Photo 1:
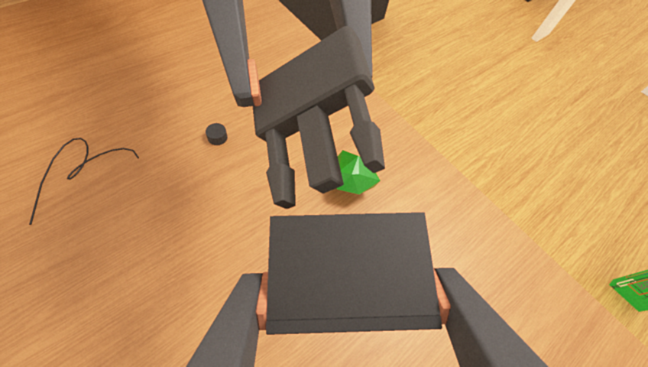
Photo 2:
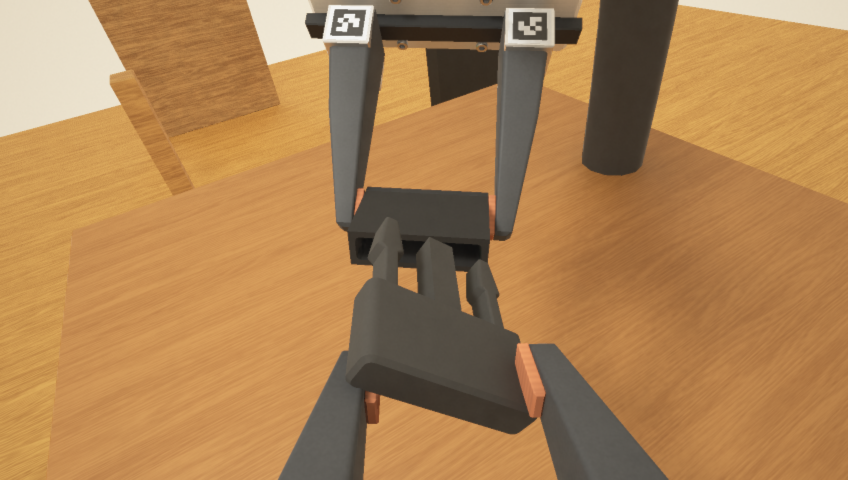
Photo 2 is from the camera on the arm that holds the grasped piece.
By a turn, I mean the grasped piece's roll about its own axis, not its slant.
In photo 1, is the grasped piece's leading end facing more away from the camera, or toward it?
toward

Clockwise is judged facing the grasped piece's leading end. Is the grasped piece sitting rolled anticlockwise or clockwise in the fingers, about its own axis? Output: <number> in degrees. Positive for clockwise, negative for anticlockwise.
-31

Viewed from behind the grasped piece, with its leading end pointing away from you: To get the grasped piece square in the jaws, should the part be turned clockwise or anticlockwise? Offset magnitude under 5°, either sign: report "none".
anticlockwise

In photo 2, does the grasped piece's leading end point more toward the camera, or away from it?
away

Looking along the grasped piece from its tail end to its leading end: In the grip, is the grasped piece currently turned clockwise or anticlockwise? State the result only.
clockwise
